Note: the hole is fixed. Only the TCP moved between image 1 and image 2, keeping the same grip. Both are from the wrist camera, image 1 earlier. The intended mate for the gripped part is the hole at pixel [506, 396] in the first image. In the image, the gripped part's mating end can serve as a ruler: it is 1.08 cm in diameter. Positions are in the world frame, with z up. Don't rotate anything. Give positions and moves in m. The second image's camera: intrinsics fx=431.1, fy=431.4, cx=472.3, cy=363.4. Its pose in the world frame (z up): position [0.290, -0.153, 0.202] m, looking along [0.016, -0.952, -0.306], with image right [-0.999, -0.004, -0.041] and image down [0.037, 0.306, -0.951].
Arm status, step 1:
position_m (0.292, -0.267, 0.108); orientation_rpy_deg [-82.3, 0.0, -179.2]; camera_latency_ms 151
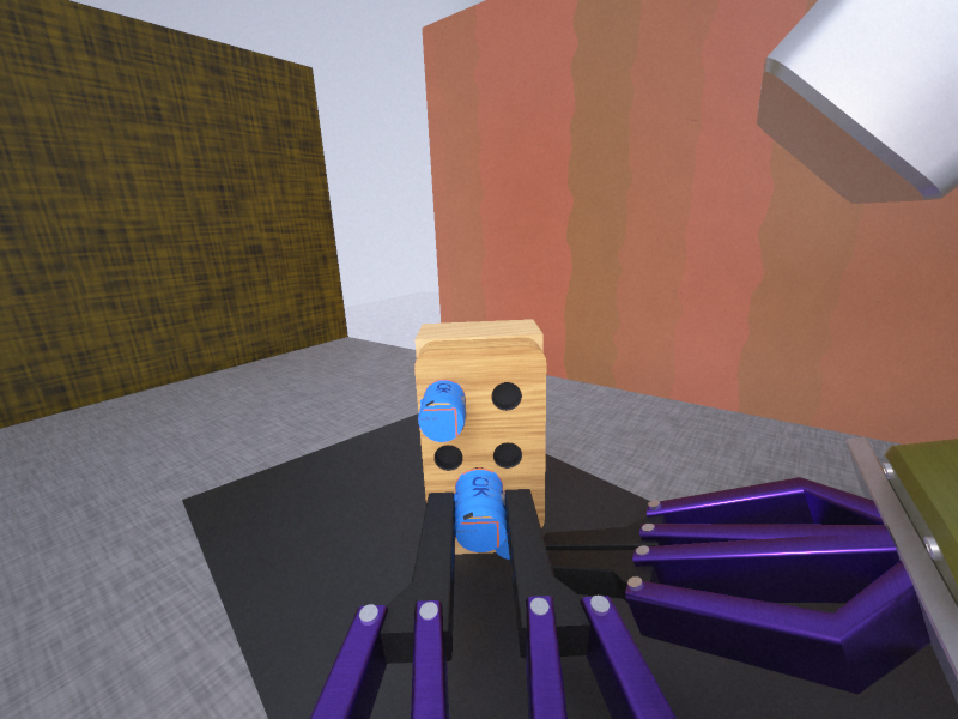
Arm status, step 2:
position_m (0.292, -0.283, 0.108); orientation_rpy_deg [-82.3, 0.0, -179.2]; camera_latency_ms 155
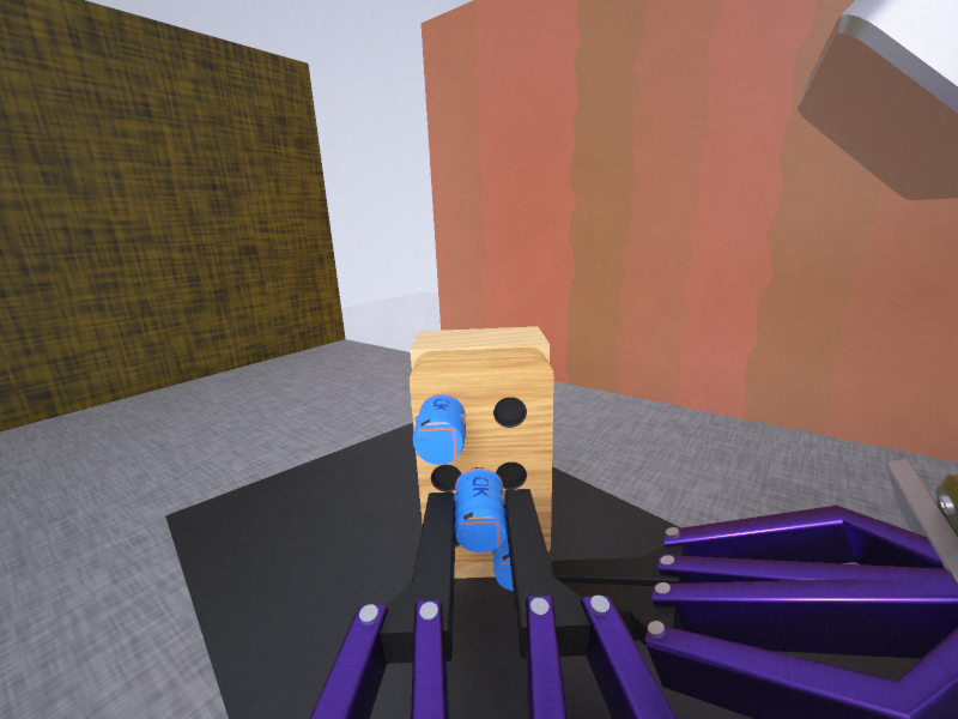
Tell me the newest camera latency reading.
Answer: 155 ms
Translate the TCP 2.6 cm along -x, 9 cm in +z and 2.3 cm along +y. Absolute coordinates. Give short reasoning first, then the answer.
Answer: Now at (0.292, -0.283, 0.108)
Move by (-0.026, 0.023, 0.090)
x: 0.292 - 0.026 = 0.266
y: -0.283 + 0.023 = -0.260
z: 0.108 + 0.090 = 0.198
Answer: (0.266, -0.260, 0.198)
